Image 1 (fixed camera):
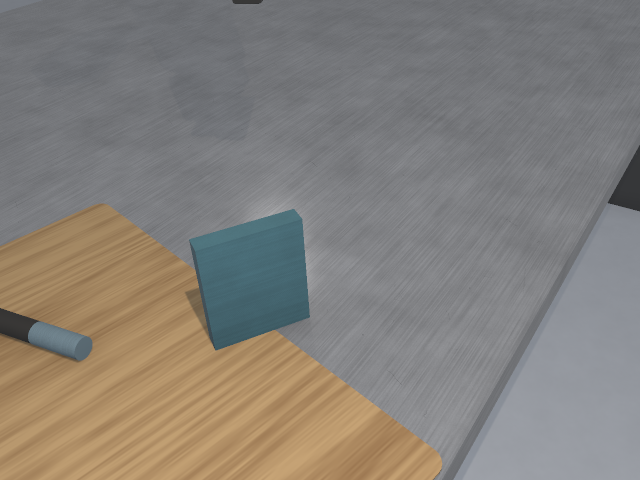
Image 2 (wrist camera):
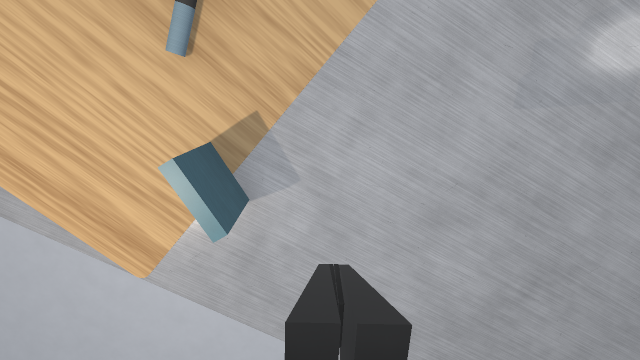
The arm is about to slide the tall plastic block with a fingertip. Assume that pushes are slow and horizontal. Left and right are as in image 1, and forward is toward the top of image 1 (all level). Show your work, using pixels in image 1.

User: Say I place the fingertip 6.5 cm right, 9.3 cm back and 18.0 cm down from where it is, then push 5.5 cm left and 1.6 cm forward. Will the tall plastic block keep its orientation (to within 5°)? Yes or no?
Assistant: Center of mass: (253, 281)
Path: (361, 309) to (281, 296)
Looking along the push, its line passes 2.3 cm right of the center of mass.
Pushing on the right turns it counterclockwise.
Answer: No
